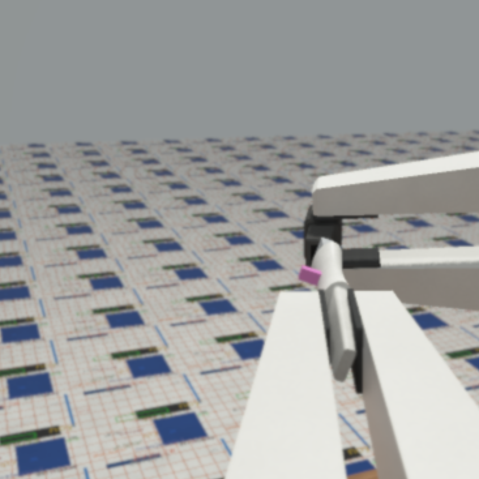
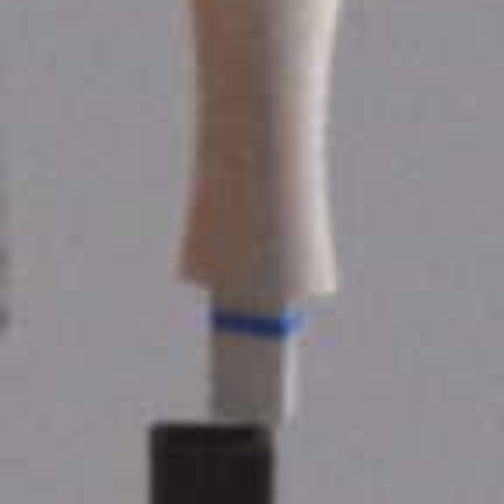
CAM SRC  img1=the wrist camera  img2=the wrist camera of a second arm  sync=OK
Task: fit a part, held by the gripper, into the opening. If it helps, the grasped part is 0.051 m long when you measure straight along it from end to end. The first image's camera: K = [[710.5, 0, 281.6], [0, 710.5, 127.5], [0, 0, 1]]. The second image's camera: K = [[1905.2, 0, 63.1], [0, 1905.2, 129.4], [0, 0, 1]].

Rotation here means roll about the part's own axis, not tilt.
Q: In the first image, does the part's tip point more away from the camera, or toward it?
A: away

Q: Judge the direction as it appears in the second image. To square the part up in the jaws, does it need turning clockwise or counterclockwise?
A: counterclockwise

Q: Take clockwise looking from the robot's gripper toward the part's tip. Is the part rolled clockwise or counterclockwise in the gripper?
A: clockwise
